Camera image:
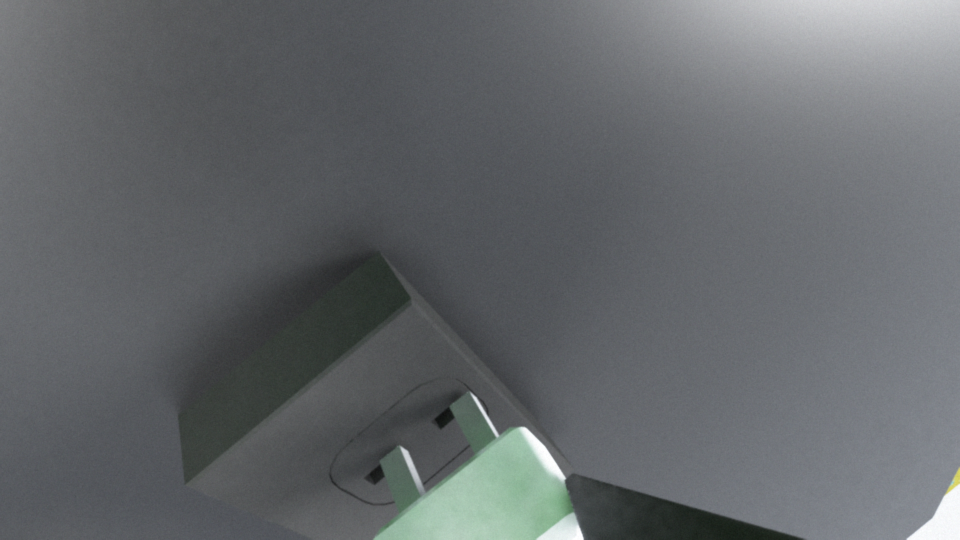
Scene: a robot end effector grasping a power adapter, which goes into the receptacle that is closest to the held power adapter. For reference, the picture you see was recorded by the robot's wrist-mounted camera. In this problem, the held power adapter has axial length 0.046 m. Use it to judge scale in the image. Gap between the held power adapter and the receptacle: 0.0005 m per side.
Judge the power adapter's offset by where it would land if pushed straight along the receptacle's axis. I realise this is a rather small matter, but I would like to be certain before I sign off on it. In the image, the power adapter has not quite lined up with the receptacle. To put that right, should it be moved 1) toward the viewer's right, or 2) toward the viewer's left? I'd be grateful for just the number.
2
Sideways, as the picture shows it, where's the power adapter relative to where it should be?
Too far right
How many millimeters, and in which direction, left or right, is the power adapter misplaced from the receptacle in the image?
5.0 mm, right
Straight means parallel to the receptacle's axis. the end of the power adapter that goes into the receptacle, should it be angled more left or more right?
left
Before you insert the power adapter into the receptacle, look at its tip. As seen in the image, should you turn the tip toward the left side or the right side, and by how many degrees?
The left side, 2 degrees
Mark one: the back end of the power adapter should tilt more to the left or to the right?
right
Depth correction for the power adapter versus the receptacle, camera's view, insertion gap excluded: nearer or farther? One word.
farther
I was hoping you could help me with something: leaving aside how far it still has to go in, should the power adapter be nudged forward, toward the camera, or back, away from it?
back
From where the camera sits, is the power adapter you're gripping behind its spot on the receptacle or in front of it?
In front
